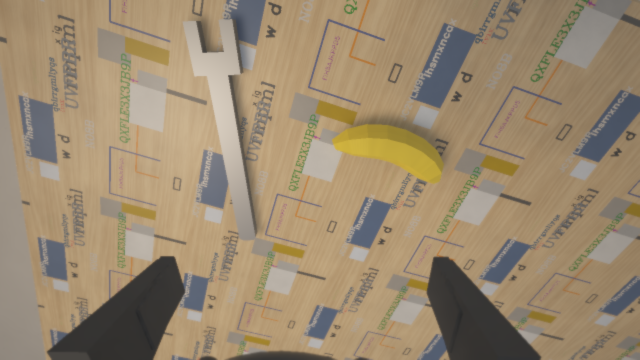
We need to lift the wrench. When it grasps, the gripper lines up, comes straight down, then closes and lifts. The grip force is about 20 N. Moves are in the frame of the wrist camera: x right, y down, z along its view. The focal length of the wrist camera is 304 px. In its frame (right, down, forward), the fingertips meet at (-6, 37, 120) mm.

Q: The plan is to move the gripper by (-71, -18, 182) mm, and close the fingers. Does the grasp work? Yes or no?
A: Yes

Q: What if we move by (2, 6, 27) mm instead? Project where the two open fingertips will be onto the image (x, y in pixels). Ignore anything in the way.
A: (211, 268) and (413, 269)

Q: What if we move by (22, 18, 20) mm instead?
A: (248, 300) and (462, 301)
